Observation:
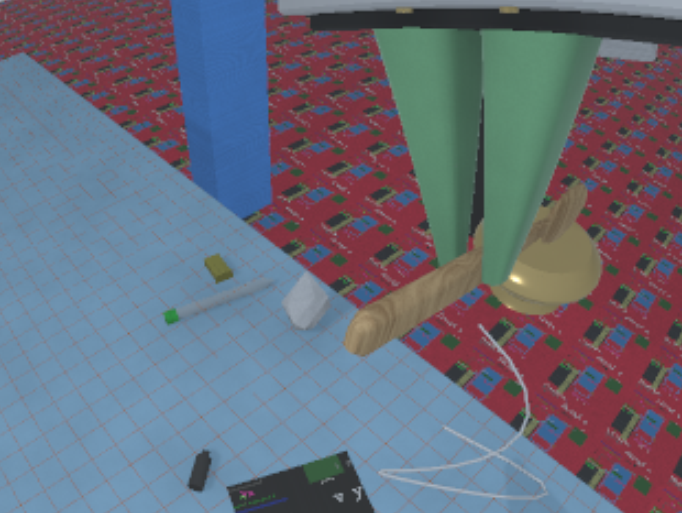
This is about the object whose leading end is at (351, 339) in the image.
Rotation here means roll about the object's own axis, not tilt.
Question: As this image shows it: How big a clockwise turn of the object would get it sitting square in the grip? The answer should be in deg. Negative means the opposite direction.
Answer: -18

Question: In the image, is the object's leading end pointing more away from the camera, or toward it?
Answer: Toward
